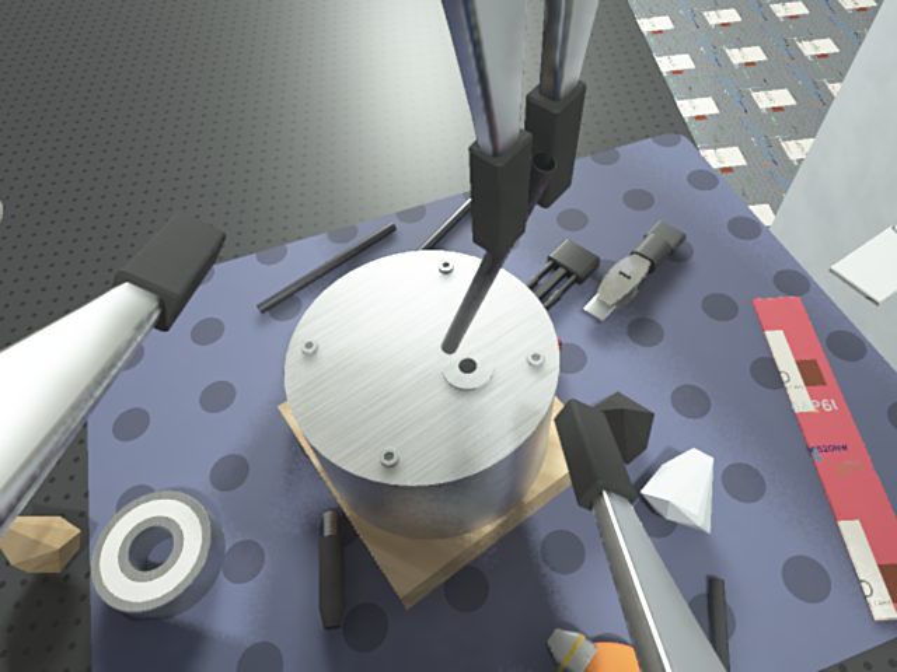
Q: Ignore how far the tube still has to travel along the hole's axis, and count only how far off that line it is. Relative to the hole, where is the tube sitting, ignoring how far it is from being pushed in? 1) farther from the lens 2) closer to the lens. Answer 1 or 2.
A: 2
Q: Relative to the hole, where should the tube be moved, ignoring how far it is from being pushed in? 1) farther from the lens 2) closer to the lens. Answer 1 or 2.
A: 1
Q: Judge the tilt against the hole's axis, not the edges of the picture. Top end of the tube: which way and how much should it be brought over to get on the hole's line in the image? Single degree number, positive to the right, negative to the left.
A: -15°
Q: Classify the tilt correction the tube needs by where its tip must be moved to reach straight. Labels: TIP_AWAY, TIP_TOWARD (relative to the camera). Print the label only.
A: TIP_TOWARD
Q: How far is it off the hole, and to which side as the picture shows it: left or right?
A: 5.3 mm to the left
